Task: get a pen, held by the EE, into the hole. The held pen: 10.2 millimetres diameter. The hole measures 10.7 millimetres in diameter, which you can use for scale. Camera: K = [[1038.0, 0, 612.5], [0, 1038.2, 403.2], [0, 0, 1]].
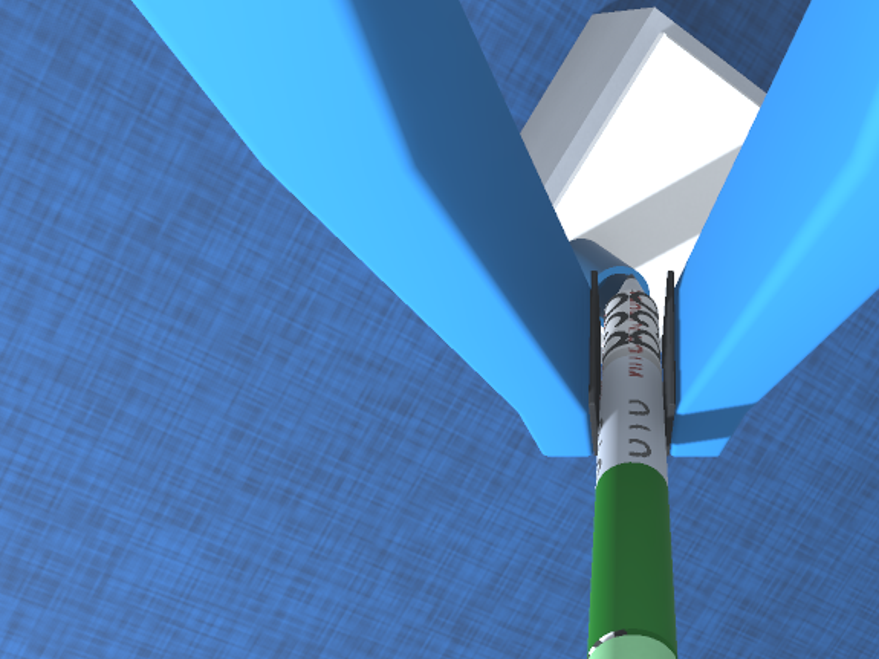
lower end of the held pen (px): (631, 276)
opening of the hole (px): (618, 298)
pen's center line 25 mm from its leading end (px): (631, 329)
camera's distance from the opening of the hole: 21.7 cm
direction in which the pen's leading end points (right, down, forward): [0.01, -0.50, 0.87]
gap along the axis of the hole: 2.6 mm
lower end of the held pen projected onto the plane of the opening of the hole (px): (627, 273)
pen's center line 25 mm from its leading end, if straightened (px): (669, 303)
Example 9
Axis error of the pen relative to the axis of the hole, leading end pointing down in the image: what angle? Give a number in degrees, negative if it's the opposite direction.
-11
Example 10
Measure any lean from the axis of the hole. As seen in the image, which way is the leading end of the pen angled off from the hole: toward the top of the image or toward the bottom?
top
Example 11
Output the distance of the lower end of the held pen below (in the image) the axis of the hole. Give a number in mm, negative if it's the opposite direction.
-5.1
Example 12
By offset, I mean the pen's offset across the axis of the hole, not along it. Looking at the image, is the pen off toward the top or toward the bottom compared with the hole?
It's off toward the top of the image.
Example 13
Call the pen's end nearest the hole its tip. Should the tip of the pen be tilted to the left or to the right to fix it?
The tip should be tilted to the left.
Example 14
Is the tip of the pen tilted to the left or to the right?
The tip is tilted to the right.
